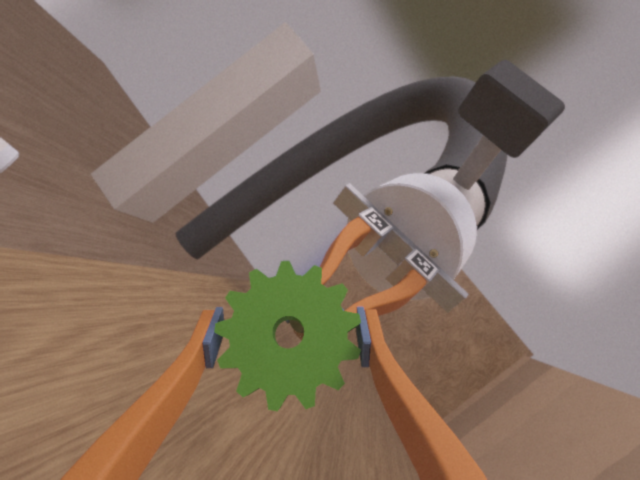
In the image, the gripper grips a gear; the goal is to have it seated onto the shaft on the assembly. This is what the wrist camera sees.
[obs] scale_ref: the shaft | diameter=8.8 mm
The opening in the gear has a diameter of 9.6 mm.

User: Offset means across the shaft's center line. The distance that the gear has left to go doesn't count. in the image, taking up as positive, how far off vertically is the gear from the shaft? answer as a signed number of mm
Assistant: -5 mm

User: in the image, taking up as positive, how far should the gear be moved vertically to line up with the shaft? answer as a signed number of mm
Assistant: +5 mm

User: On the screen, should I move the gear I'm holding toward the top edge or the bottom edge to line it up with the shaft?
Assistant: top

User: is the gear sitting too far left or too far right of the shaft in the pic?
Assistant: too far left

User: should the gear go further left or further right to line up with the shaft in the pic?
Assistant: further right
